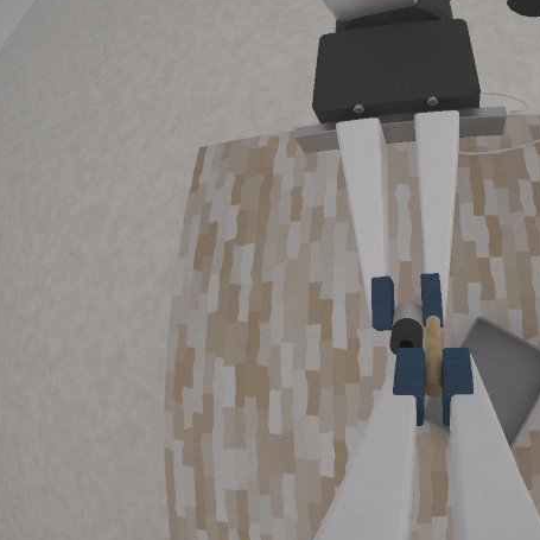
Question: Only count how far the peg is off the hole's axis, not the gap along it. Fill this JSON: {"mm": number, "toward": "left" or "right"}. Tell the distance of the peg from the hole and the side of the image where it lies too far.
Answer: {"mm": 9, "toward": "right"}
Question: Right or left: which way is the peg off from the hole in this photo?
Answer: It's off to the right.
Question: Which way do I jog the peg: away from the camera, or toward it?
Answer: away
